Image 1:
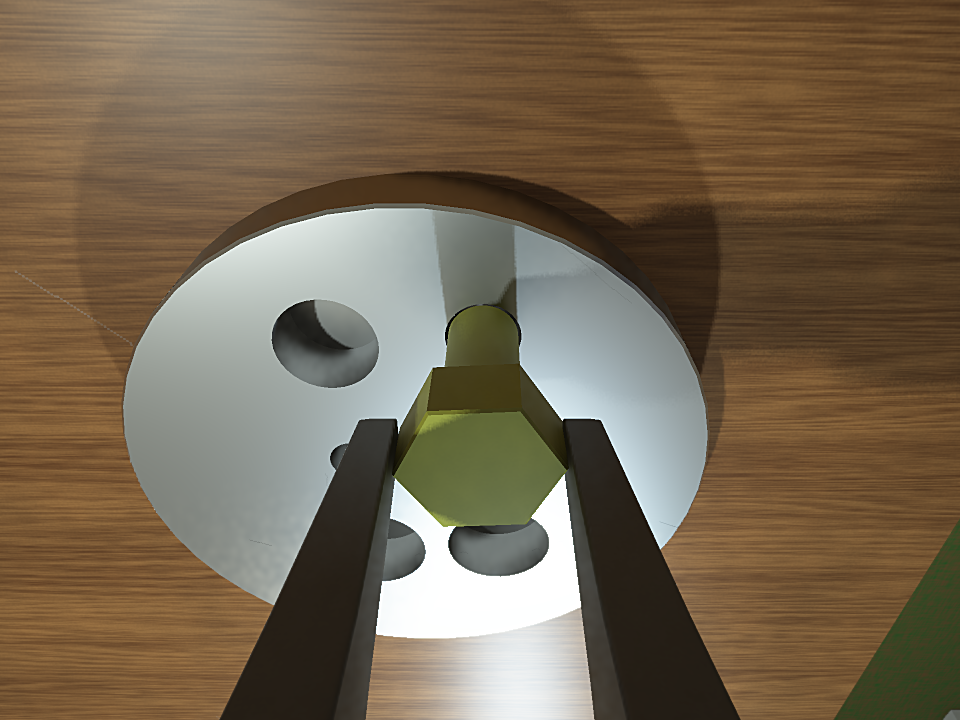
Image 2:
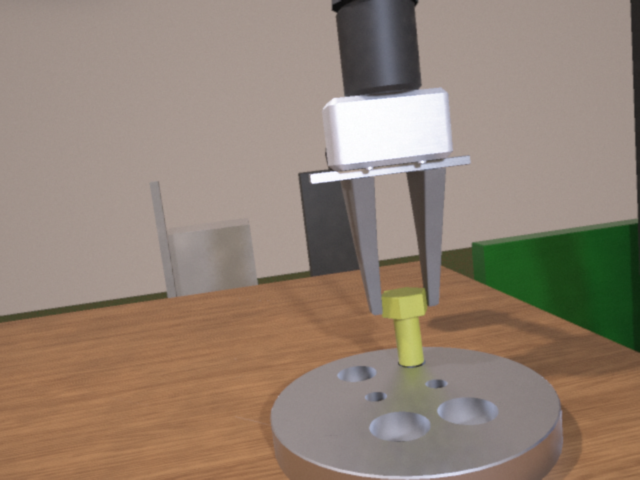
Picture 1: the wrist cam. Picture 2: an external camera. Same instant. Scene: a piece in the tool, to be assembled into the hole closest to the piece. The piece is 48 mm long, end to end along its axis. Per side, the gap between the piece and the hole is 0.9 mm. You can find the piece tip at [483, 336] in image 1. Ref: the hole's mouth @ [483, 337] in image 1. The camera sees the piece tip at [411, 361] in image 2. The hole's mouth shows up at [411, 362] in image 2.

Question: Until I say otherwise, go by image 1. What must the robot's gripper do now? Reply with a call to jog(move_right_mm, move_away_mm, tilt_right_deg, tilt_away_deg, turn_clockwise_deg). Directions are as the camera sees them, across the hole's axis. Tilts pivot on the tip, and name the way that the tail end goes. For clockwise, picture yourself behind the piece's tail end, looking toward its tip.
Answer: jog(0.0, 0.6, 1, 2, 0)
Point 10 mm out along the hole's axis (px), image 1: [483, 361]
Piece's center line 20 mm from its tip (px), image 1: [481, 384]
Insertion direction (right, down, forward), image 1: [0.00, -0.58, 0.82]
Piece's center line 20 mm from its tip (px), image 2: [407, 332]
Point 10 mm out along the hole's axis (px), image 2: [410, 348]
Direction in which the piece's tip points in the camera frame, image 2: [0.14, 0.98, 0.10]
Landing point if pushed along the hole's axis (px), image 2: [411, 362]
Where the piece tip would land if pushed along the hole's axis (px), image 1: [483, 335]
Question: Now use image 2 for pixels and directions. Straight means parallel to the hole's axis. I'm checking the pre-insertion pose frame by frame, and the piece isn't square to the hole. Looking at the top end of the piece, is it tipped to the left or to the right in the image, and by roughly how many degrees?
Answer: To the left, about 2°
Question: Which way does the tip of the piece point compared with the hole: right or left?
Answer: Right
